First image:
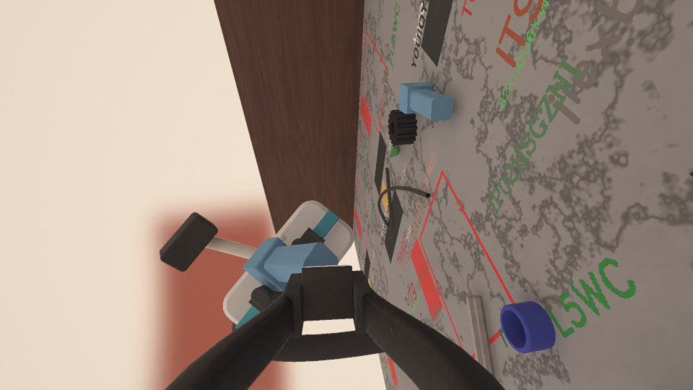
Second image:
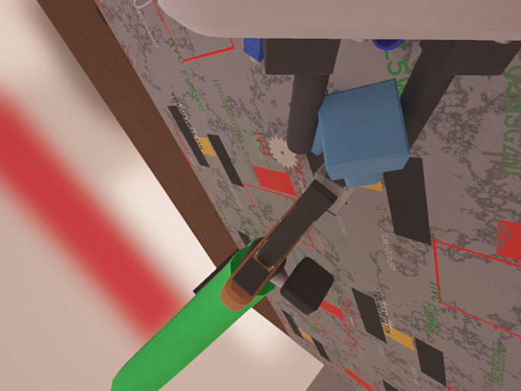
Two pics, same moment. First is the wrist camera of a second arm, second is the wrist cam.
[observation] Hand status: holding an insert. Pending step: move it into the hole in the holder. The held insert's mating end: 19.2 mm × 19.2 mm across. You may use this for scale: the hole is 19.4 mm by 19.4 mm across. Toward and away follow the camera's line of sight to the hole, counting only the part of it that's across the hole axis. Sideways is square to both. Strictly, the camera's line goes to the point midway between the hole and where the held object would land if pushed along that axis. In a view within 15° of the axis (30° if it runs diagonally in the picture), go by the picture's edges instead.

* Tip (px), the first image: (321, 263)
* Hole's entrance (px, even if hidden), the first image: (327, 287)
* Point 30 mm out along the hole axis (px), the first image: (327, 282)
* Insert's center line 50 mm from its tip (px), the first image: (281, 264)
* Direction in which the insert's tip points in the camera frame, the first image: [0.61, -0.18, -0.77]
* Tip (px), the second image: (361, 169)
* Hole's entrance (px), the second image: (339, 171)
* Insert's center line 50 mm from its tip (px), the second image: (360, 144)
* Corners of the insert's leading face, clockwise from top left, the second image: (341, 156), (376, 149), (382, 183), (346, 188)
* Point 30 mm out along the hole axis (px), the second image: (352, 135)
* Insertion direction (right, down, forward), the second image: [-0.04, 0.58, 0.81]
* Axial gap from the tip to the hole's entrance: 13.5 mm
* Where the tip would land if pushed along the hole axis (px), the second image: (354, 183)
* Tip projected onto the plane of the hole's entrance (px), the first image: (321, 263)
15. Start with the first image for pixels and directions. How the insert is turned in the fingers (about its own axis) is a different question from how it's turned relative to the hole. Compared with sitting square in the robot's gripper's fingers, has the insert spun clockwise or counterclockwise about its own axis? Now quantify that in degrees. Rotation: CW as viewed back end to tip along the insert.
Counterclockwise, 5.1°
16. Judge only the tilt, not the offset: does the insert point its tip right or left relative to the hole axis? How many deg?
Right, 34.2°
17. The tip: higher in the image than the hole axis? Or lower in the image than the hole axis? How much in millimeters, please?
Higher, 11.9 mm
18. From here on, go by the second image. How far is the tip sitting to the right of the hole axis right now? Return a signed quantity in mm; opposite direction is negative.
11.2
